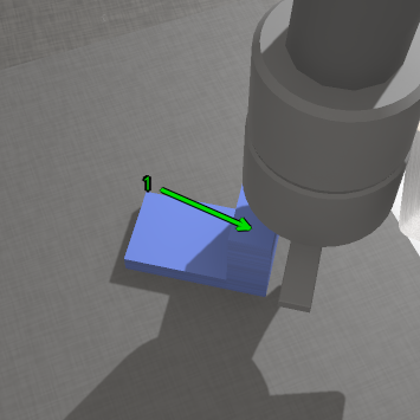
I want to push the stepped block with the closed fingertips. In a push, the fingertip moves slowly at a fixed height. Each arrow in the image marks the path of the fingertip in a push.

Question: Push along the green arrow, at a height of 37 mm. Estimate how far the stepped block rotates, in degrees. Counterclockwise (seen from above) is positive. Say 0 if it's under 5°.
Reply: 0
